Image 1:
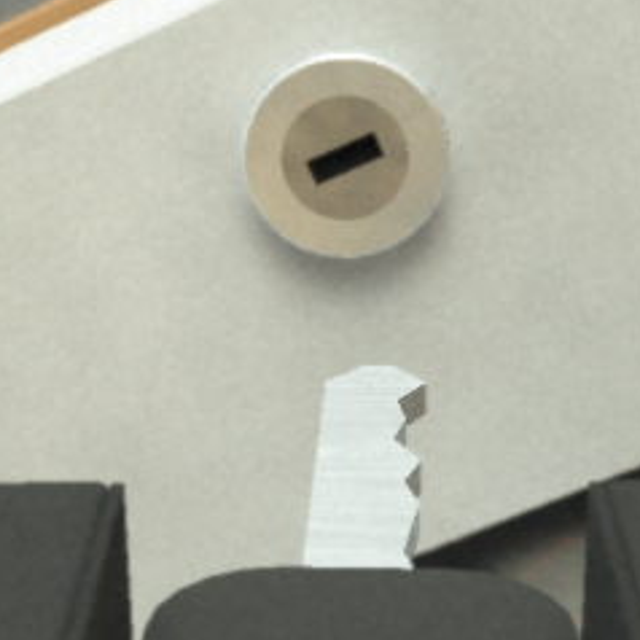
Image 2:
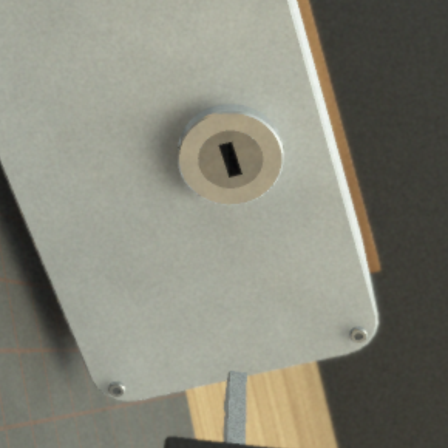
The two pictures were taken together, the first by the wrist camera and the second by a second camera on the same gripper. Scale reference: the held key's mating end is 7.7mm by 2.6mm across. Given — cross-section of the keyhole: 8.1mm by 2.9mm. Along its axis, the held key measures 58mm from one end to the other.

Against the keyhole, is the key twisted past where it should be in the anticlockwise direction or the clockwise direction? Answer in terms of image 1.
clockwise
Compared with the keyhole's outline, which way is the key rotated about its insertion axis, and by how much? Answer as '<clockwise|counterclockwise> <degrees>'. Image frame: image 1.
clockwise 24
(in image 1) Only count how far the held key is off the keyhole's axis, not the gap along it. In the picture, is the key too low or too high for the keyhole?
It's too high in the picture.
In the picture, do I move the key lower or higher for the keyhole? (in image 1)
Move it lower in the picture.
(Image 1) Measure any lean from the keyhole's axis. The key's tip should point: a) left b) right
a
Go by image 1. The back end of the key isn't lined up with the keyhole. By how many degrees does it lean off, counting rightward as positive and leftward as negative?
-2°
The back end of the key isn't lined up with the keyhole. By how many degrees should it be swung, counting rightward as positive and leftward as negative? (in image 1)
+2°
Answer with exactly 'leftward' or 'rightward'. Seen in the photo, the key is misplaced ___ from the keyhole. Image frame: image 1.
rightward
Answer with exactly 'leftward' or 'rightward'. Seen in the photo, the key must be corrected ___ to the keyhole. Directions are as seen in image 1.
leftward
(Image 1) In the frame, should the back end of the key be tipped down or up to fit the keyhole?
up
